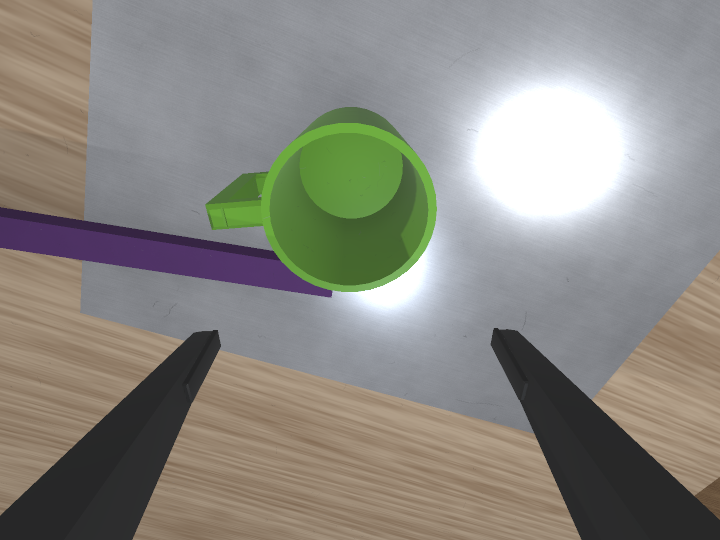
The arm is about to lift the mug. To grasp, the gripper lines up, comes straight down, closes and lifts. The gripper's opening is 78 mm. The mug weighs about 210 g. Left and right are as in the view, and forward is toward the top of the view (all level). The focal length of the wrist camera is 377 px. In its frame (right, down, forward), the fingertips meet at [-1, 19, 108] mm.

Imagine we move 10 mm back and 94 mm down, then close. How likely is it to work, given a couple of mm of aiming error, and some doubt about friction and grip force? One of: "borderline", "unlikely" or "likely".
unlikely

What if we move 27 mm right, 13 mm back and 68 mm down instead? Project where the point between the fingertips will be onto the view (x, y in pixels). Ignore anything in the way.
[414, 270]

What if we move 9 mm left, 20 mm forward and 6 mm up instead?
[319, 288]
